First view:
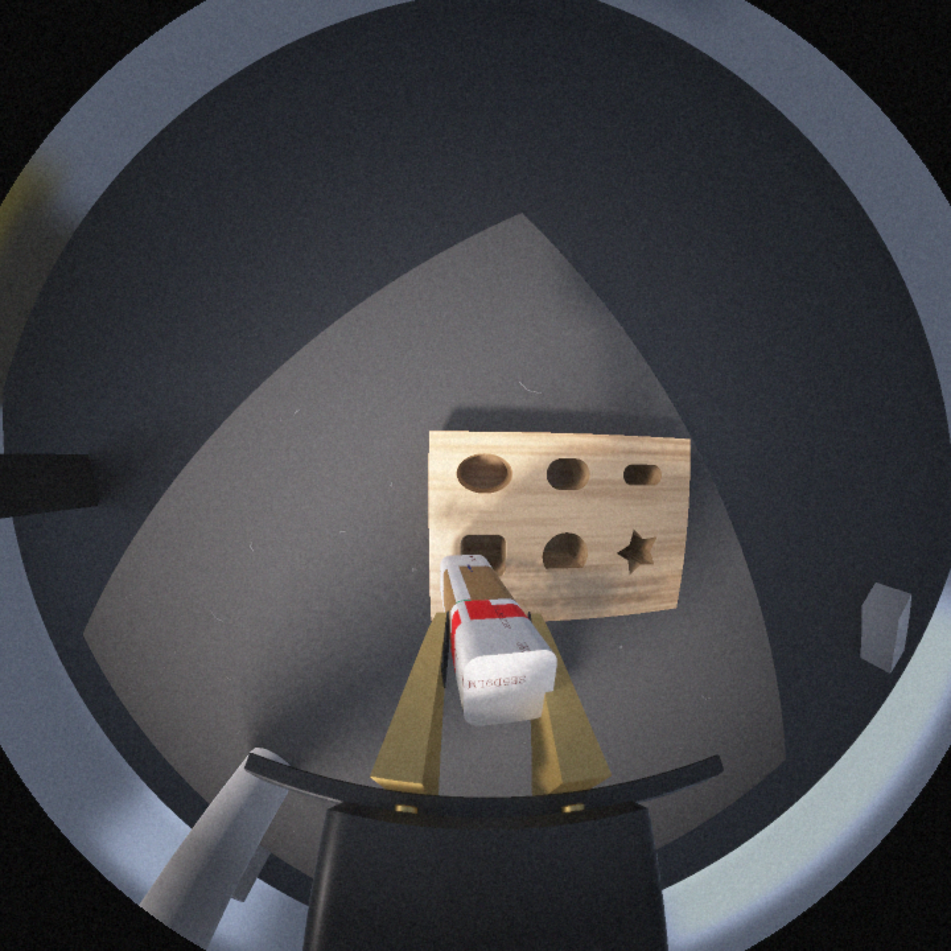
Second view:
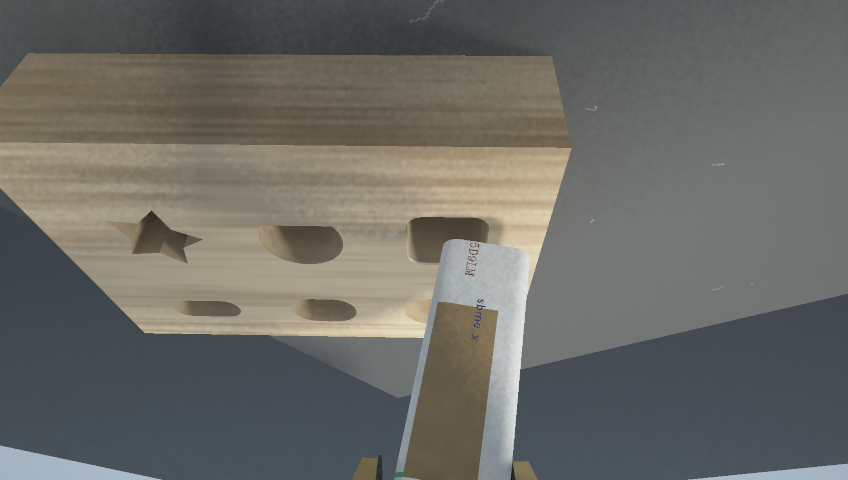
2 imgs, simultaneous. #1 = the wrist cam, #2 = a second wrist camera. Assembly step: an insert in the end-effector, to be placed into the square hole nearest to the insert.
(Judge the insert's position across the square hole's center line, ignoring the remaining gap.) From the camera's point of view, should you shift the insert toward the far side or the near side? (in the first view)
The near side
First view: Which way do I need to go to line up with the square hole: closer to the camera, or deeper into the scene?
Closer to the camera.
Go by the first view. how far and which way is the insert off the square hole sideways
9.2 mm left
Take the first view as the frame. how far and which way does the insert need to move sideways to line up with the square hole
9.2 mm right
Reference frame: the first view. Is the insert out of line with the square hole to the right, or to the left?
left
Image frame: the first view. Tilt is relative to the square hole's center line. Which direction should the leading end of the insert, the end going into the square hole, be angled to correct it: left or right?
right
